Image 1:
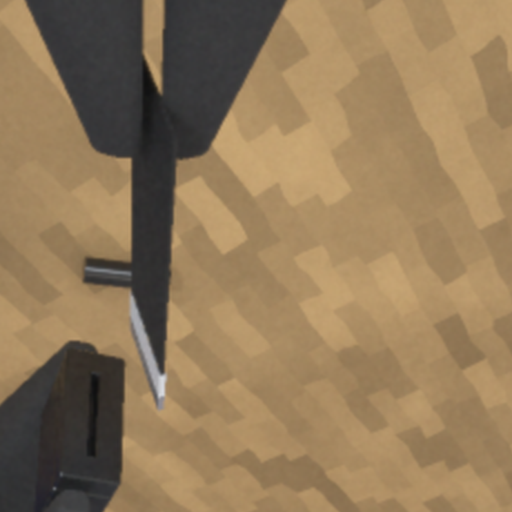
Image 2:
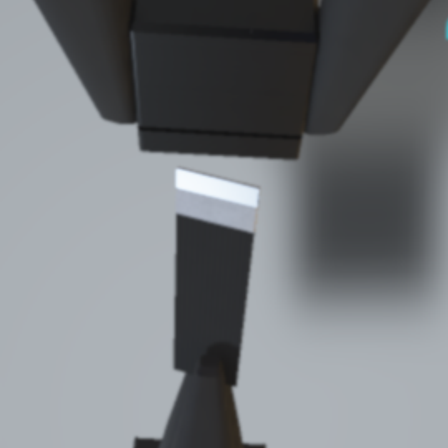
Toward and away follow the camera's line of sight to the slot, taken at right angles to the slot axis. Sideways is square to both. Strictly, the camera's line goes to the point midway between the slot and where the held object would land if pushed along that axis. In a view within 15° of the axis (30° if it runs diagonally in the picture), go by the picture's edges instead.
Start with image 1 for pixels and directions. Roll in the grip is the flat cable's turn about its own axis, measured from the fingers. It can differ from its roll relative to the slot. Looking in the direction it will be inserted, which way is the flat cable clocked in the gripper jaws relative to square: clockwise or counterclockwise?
Counterclockwise

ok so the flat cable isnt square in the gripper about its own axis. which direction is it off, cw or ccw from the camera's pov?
ccw

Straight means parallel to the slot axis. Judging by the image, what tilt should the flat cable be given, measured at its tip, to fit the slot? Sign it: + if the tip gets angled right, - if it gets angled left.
-15°

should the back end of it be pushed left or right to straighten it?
right

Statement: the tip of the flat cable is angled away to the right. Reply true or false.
true

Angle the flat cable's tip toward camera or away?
toward

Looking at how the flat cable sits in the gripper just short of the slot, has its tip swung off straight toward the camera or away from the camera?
Its tip has swung 7° away from the camera.

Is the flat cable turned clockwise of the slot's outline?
No.

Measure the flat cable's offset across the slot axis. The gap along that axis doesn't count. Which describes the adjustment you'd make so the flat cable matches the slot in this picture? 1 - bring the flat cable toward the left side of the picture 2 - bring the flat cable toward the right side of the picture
1

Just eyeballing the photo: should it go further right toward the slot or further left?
It should go further left.

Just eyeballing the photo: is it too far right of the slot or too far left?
It's too far right.
